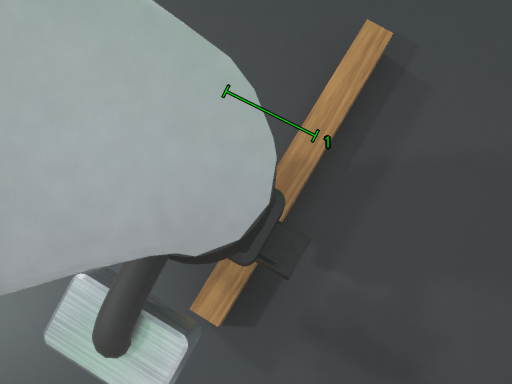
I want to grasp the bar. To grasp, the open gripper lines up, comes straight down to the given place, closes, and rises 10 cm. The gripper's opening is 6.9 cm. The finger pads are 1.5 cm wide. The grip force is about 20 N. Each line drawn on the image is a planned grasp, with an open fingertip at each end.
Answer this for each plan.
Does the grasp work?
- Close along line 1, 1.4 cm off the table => No.
